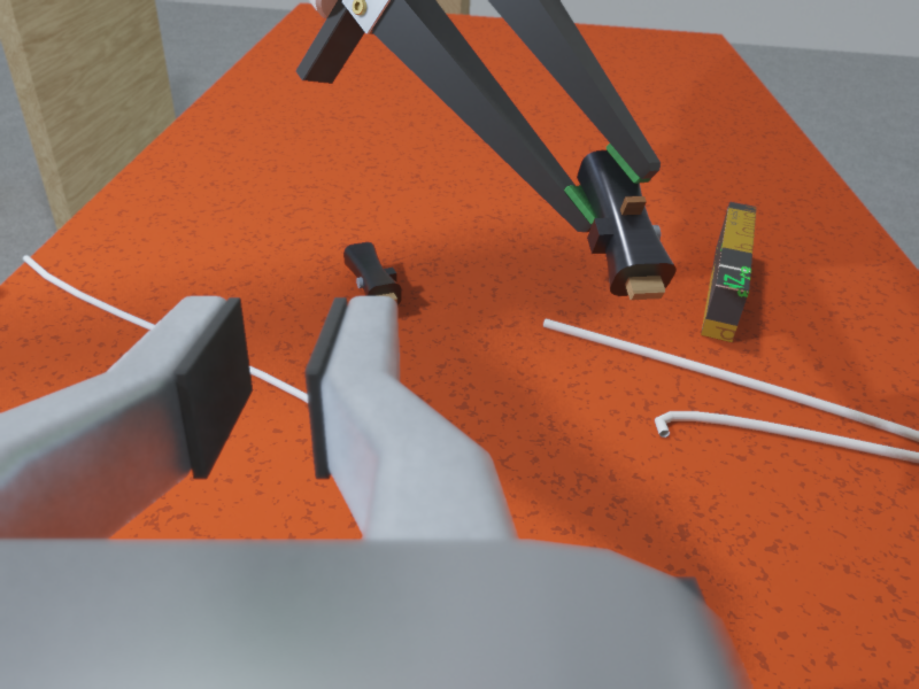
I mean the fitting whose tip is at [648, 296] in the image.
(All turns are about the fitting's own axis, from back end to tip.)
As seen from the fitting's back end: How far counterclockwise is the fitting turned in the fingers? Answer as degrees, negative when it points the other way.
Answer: -31
